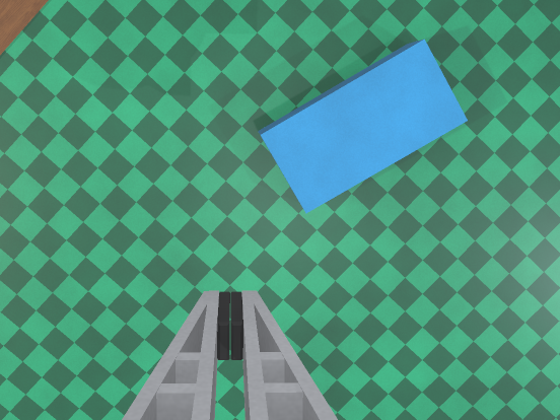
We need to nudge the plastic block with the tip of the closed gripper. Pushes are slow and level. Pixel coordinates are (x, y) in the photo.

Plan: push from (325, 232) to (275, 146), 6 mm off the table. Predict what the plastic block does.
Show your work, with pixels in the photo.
In the photo, it goes mostly up.
The center of mass is at (358, 126).
The push's line passes left of the center of mass.
Pushing up, left of the center of mass, turns it clockwise.
Answer: It slides, and turns clockwise by about 35° (seen from above).
